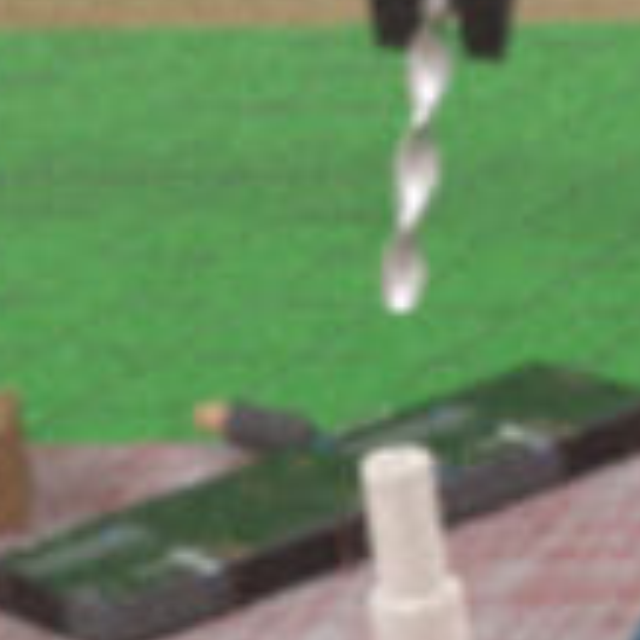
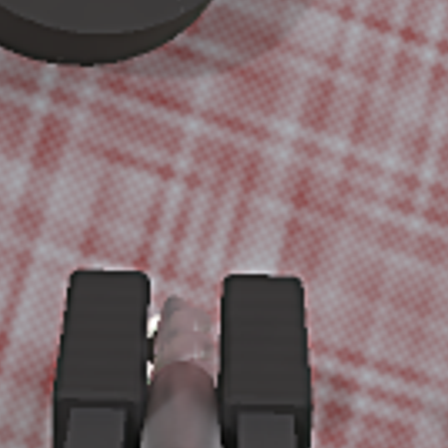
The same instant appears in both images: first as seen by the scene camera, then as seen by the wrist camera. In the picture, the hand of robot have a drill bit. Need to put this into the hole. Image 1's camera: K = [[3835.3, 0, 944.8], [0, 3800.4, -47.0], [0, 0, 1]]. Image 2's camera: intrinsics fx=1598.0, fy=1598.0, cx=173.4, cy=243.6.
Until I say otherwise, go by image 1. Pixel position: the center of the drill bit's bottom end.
[398, 308]
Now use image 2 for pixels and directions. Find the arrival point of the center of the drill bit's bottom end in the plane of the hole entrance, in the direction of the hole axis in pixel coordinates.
[144, 341]
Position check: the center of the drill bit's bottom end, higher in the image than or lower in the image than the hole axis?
Higher
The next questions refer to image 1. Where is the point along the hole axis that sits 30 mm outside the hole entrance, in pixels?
[369, 276]
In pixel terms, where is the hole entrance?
[395, 460]
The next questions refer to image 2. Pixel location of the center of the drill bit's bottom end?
[184, 317]
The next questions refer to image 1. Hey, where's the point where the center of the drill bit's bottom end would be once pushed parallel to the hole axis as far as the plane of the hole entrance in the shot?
[420, 459]
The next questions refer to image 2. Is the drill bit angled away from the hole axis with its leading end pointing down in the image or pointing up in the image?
Up
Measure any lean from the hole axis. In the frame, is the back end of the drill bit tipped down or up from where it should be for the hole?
down
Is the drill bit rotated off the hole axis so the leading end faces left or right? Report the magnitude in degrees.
Right, 13°
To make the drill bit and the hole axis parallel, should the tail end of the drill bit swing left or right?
Right
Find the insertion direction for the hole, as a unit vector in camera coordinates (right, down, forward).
[-0.22, 0.17, 0.96]
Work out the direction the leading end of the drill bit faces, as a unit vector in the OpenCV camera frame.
[0.01, -0.11, 0.99]
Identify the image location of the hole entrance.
[171, 349]
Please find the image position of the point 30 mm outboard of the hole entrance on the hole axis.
[226, 321]
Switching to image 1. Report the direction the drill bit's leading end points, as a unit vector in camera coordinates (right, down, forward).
[-0.12, 0.99, -0.09]
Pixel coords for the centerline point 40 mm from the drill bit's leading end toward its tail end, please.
[431, 51]
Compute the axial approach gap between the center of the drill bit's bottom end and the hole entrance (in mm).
25 mm
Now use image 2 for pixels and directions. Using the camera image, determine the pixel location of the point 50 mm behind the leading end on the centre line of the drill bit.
[182, 403]
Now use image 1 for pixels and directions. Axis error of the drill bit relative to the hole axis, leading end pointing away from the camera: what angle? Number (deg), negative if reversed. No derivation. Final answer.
-15
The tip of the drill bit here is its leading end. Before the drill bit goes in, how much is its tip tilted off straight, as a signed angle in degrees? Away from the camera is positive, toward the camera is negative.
-15°
